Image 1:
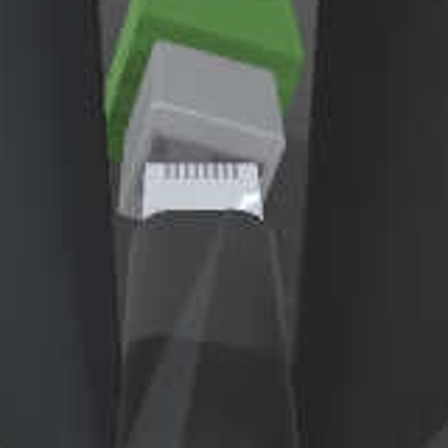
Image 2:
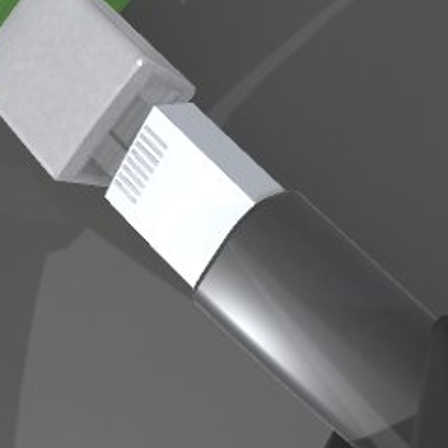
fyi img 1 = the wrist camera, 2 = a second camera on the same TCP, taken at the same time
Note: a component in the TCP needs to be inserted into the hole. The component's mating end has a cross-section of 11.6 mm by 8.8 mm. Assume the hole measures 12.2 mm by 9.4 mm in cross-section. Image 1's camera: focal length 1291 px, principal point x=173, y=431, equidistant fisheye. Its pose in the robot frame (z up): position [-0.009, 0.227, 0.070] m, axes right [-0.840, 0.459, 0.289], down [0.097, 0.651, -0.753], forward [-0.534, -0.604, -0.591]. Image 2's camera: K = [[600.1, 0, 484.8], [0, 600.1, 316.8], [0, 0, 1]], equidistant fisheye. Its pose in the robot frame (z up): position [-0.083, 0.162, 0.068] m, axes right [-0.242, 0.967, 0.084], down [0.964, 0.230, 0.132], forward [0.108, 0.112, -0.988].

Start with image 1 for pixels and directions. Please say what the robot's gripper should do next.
Turn the component 17 degrees clockwise, as seen from its rear end. Then push it straight in.
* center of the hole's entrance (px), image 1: x=200, y=178
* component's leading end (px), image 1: x=201, y=190
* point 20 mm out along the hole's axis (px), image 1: x=203, y=273
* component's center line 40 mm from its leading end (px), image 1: x=206, y=421
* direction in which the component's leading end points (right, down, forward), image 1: [0.01, -0.62, 0.79]
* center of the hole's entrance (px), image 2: x=130, y=131
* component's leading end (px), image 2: x=146, y=147
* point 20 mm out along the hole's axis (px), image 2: x=257, y=256
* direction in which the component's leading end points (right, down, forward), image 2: [-0.73, -0.67, -0.15]
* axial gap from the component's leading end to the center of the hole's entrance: 2.9 mm
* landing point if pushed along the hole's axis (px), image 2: x=130, y=131
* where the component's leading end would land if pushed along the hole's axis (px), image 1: x=200, y=178
